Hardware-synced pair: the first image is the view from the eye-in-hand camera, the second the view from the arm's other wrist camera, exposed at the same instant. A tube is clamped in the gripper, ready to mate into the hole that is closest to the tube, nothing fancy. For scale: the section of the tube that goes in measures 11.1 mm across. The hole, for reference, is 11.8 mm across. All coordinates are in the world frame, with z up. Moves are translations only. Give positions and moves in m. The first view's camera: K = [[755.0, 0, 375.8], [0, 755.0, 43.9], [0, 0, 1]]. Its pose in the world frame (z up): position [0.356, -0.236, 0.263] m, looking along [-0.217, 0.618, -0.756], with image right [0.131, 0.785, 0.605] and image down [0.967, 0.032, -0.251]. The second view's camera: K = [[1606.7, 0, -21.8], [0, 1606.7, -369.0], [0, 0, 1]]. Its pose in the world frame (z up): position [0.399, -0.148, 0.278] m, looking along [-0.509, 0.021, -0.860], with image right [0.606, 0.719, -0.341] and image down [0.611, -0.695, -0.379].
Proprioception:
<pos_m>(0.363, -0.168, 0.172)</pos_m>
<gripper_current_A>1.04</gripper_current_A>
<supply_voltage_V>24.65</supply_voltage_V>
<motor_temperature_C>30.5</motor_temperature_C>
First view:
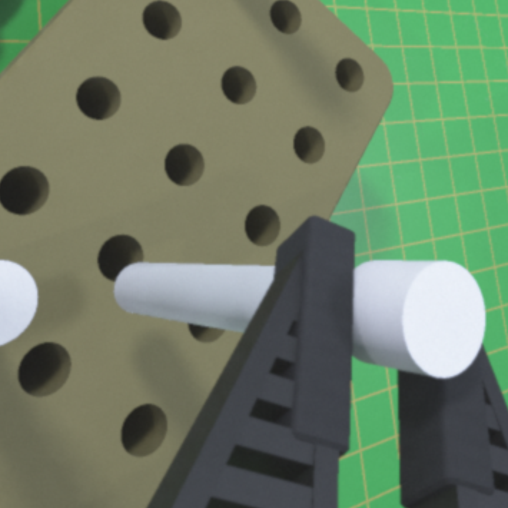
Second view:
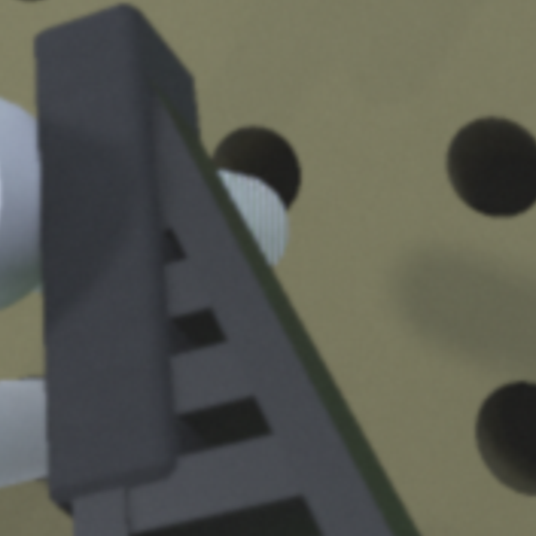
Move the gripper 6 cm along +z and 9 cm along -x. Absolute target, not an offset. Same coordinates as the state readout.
(0.273, -0.168, 0.232)
